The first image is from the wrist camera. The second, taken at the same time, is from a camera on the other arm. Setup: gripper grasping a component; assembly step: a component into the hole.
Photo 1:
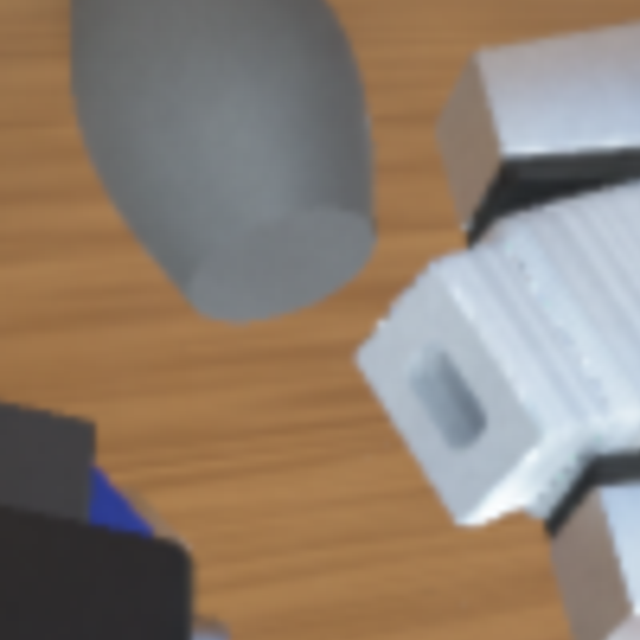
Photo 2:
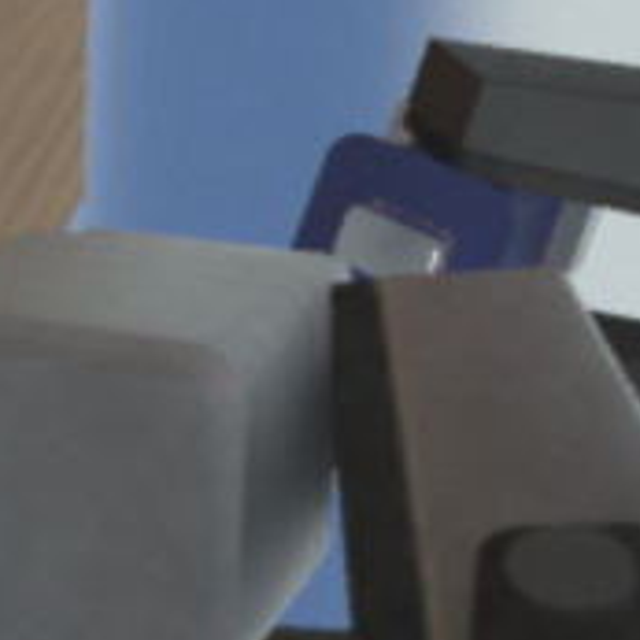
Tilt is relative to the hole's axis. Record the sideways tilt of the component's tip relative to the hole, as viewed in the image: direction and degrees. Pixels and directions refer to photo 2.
Right, 2.7°

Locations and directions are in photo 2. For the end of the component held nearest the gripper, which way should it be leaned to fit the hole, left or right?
right

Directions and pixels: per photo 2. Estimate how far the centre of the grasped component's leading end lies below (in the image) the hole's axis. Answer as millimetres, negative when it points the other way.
0.1

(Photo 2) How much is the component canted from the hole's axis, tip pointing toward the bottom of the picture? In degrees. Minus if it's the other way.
-6.2

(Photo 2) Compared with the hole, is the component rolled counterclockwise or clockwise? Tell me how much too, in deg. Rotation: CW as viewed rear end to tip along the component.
Counterclockwise, 17.3 deg

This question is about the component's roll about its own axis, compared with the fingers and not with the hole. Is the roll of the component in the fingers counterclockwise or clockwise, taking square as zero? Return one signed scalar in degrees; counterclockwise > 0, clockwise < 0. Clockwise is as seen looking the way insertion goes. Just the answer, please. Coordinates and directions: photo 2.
0.0
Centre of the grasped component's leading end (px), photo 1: [153, 541]
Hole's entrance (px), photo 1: [445, 396]
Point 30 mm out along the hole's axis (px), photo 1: [87, 515]
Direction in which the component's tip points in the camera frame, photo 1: [0.72, -0.17, 0.67]
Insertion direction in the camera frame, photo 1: [0.75, -0.26, 0.61]
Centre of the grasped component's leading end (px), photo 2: [385, 249]
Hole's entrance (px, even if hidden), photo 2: [209, 355]
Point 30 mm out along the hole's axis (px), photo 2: [353, 233]
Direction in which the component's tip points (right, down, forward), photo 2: [-0.28, -0.08, -0.96]
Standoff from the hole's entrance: 26.8 mm
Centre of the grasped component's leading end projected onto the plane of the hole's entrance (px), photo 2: [262, 363]
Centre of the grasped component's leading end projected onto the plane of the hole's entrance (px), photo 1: [468, 431]

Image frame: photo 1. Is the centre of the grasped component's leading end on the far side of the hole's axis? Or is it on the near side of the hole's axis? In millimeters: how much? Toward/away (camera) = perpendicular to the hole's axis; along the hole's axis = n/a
Near side, 1.0 mm
